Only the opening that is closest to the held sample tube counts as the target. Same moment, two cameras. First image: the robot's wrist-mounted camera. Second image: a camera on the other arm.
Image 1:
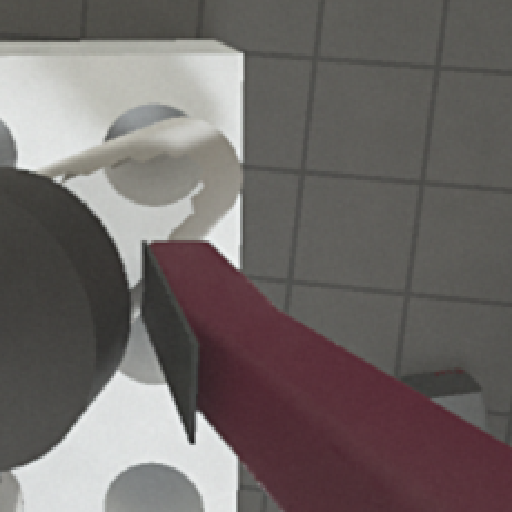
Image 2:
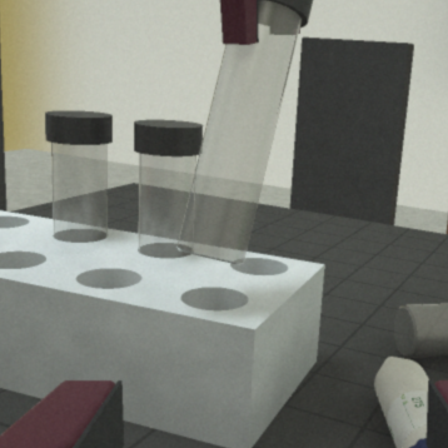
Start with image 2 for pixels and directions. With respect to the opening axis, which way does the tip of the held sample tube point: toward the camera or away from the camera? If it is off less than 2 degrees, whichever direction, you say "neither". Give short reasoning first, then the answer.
If it were straight, the held sample tube would be seen about 73° from end-on
It's seen about 88° from end-on
Its back end leans 88 - 73 = 15° away from the camera, so its tip points toward the camera
=> Toward
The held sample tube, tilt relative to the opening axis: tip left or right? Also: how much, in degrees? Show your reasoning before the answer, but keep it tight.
Tip at (209, 257)
50 mm back along its center line: (240, 130)
If it were straight, that would be at (215, 125)
The difference has a component of 25.8 px right
At about 2.7 px/mm, that's 25.8 / 2.7 = 9.6 mm
Its back end leans asin(9.6 / 50) = 11° that way, so its tip points left
=> Left, 11 degrees
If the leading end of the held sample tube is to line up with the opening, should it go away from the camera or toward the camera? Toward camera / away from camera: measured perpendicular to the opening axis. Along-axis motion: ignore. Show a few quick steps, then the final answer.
Image 2: tip at (209, 257), opening at (214, 298)
Image 1: tip at (185, 173), opening at (154, 155)
Let g be the gap along the axis, d the offset away from image 2's camera, and s the offset to the right in image 2
s ≈ -2.6 mm
In image 2 it looks 15.4 mm out along the axis: 0.94 g + 0.35 d = 15.4
In image 1 it looks 5.6 mm across the axis (right is positive): -0.99 d - 0.14 s = 5.6
Solving: g = 18.4 mm, d = -5.3 mm
=> Away
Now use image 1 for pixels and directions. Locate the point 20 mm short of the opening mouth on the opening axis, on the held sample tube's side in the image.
(159, 173)
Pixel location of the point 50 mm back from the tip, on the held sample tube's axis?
(120, 216)
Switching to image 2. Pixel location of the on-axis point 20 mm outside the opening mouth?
(216, 249)
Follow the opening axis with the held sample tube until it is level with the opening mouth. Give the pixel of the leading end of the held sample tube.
(207, 302)
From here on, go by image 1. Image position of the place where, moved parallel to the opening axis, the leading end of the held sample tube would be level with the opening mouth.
(177, 156)
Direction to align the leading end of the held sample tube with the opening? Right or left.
Left
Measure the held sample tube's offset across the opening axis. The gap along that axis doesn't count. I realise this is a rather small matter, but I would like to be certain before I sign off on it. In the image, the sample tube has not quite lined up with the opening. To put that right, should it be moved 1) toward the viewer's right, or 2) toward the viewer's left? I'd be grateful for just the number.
2
